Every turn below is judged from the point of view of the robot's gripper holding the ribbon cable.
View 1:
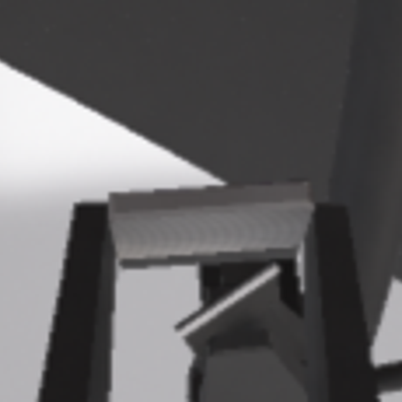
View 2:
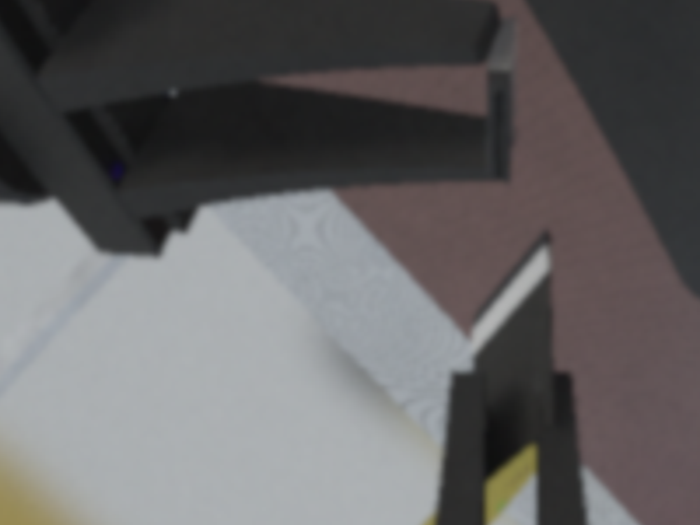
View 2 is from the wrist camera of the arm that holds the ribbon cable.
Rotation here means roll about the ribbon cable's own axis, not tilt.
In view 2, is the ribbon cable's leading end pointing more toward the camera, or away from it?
Away
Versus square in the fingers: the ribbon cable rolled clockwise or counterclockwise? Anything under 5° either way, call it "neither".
Clockwise
